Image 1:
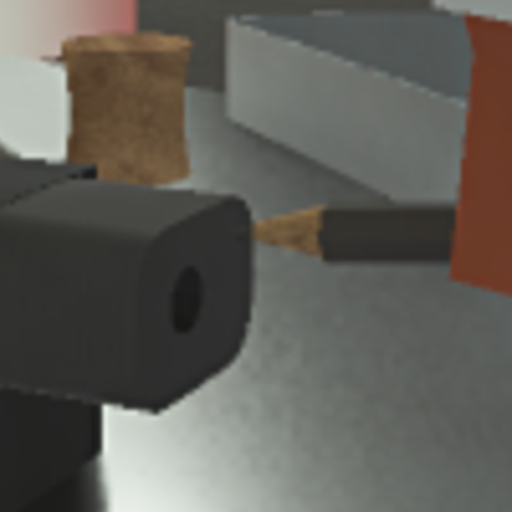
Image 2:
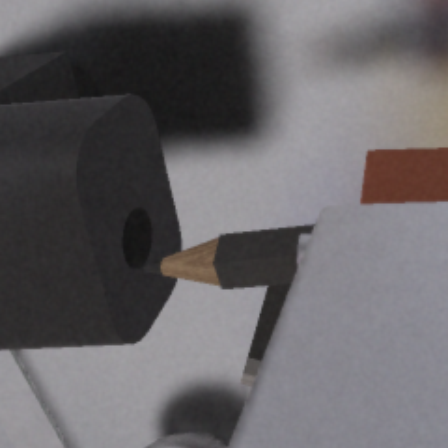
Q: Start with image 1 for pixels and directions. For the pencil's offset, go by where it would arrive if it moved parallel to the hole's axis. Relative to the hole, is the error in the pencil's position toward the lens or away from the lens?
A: Toward the lens
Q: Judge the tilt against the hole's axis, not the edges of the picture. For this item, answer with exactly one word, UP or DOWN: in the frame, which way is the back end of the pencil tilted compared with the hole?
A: UP
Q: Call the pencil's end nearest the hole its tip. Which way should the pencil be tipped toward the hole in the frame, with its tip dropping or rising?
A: rising
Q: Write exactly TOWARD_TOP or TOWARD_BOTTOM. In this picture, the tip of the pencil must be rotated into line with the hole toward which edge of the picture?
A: TOWARD_TOP
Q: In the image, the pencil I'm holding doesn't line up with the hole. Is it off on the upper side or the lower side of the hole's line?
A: upper
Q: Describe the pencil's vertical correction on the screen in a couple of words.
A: Move it down
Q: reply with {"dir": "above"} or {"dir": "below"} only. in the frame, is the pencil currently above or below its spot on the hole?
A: {"dir": "above"}
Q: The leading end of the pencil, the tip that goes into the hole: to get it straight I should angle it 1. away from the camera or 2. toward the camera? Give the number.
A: 1
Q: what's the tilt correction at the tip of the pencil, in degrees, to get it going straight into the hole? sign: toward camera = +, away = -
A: -4°
